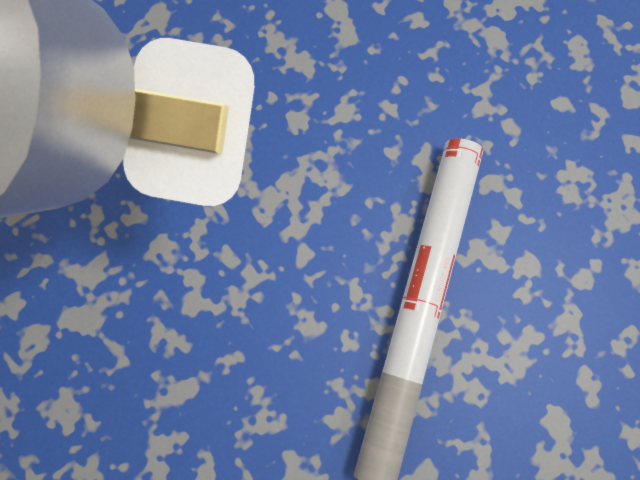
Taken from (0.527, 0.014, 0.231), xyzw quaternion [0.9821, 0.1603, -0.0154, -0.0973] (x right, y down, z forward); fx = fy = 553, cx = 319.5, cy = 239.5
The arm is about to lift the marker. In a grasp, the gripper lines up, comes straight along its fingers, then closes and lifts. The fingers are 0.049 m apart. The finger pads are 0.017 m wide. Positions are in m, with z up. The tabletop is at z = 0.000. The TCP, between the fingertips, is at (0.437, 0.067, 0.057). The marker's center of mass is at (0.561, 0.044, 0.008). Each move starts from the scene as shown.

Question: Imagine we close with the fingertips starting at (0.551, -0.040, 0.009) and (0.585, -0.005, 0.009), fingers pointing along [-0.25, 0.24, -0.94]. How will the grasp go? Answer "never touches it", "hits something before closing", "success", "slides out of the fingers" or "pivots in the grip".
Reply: slides out of the fingers

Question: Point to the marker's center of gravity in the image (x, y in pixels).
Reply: (421, 305)

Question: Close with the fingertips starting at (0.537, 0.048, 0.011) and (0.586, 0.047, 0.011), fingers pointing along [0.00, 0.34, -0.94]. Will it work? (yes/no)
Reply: yes

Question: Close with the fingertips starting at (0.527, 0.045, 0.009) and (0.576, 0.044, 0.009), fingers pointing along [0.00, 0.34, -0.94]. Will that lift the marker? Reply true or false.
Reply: true

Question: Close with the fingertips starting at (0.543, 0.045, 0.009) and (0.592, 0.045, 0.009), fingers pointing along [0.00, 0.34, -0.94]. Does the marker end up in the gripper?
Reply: Yes.
